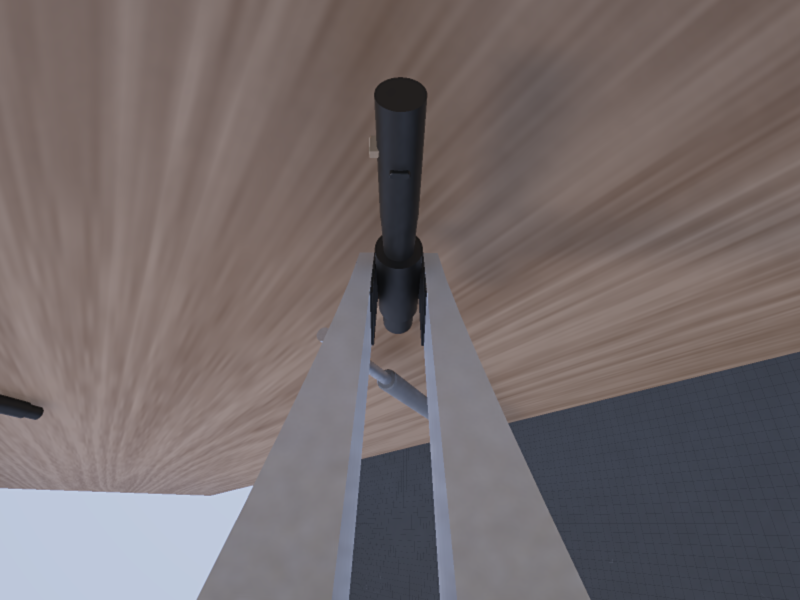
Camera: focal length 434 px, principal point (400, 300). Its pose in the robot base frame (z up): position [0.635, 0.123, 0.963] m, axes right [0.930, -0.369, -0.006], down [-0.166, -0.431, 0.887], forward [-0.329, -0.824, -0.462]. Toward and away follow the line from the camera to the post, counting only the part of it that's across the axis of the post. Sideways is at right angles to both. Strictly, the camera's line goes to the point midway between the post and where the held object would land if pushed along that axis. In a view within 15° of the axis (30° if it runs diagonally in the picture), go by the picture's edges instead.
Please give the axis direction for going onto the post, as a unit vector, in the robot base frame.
[0.00, -1.00, 0.00]
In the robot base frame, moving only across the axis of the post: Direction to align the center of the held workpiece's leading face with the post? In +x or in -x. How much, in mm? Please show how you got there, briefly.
Move down in the image ≈ 18.9 mm, along [-0.69, 0.00, 0.73]
Move away from the camera ≈ 21.9 mm, along [-0.73, 0.00, -0.69]
x: 18.9 × -0.69 + 21.9 × -0.73 = -29.0 mm
=> -x, 29.0 mm
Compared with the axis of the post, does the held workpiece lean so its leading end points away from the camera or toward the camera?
away
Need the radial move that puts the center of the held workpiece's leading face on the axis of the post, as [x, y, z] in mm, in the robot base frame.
[-28.9, 0.0, -1.3]
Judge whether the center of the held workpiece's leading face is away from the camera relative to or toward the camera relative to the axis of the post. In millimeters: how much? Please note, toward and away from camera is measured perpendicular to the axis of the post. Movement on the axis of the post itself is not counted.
toward, 21.9 mm
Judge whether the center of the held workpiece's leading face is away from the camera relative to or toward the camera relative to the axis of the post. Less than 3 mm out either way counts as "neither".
toward
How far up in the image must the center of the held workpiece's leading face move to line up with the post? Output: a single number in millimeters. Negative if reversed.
-18.9
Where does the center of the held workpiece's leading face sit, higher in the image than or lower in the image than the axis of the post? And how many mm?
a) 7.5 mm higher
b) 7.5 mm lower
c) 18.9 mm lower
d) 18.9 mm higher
d
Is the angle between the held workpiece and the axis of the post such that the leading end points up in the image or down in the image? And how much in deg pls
down, 16°
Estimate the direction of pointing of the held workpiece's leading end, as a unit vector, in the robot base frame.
[-0.38, -0.93, 0.02]
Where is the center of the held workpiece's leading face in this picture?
(397, 321)
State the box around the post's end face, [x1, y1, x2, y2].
[316, 327, 329, 341]
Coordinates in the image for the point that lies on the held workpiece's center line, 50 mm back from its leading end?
(399, 218)
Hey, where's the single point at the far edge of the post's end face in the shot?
(318, 330)
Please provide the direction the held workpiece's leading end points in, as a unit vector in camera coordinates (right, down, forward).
[-0.01, 0.48, 0.88]
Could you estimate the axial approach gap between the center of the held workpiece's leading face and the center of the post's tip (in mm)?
3.4 mm
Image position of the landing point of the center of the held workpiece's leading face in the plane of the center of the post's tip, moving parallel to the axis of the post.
(401, 325)
